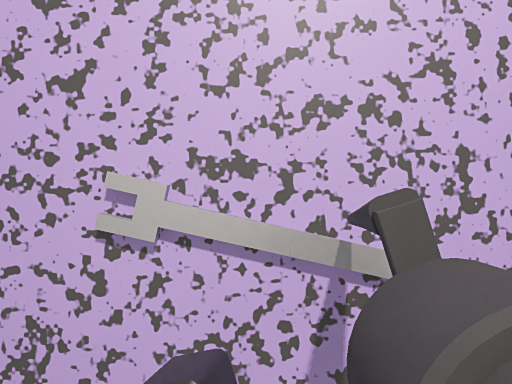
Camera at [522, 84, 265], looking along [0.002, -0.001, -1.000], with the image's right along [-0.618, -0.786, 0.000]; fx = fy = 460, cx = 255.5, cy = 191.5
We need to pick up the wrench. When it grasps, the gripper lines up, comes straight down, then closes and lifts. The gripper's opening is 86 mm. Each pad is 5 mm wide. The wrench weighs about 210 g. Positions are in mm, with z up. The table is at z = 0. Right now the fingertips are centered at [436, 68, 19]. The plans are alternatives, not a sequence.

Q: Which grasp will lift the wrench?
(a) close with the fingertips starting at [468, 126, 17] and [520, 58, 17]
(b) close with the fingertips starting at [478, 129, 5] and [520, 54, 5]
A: (b)

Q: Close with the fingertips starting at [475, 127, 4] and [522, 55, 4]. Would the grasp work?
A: Yes

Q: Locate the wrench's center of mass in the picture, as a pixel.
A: [243, 231]
